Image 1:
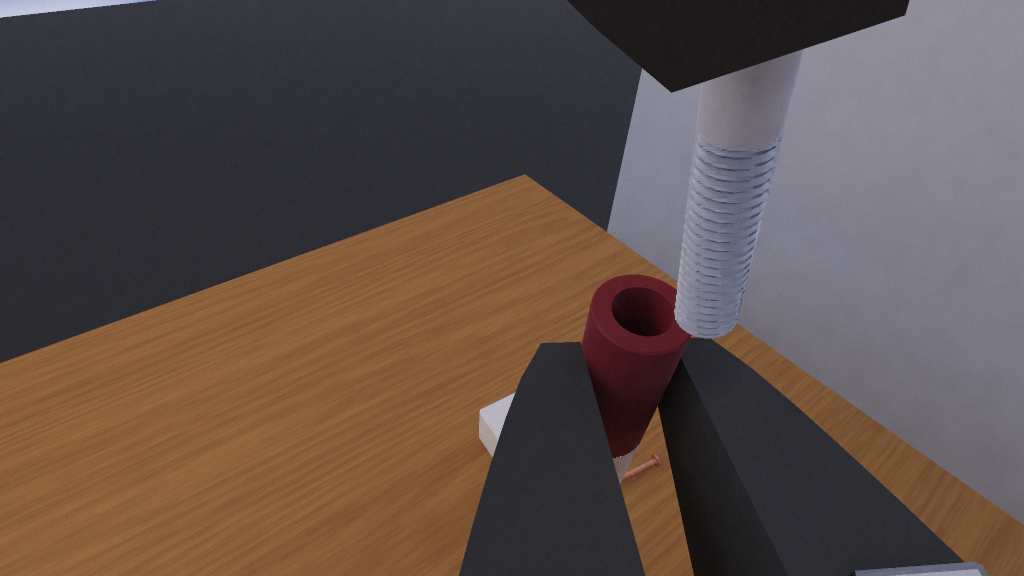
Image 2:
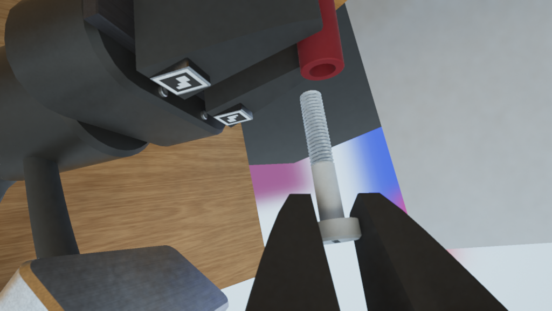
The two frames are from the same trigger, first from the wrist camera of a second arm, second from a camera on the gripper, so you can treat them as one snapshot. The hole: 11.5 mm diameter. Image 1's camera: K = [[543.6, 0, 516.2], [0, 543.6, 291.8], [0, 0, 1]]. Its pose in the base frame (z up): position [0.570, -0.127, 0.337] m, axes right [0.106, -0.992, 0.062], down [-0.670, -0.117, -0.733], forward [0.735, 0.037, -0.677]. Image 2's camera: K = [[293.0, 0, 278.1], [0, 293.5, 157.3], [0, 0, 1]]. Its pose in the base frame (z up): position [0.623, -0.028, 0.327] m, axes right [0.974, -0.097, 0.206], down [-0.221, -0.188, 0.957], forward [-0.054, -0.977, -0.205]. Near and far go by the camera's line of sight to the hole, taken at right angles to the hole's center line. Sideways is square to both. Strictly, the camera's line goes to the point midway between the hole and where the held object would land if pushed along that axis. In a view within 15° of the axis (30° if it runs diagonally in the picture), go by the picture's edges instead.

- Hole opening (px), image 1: [642, 310]
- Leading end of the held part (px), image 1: [704, 316]
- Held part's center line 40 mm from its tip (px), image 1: [748, 78]
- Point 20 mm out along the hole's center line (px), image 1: [671, 228]
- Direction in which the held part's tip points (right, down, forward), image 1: [0.13, 0.69, 0.71]
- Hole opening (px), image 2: [322, 70]
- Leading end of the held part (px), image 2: [310, 96]
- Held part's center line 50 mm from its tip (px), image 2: [329, 203]
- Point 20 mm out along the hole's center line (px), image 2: [328, 114]
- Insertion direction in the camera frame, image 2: [-0.10, -0.97, 0.20]
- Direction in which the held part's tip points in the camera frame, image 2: [-0.11, -0.92, 0.37]
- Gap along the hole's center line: 7.4 mm
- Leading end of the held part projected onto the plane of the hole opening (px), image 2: [308, 81]
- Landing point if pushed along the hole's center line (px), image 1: [691, 343]

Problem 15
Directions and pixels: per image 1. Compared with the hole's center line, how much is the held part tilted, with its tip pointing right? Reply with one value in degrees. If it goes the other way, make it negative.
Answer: +10

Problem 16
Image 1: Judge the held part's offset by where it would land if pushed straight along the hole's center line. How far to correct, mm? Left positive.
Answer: 9.8 mm

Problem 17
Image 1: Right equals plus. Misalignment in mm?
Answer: 9.8 mm

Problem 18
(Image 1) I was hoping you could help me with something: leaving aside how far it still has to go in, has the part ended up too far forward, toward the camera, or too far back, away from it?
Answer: forward

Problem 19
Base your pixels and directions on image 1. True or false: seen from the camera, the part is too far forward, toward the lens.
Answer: True

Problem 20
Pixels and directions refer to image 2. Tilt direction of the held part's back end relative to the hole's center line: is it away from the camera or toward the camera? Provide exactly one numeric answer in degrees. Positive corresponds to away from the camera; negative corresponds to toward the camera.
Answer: -10
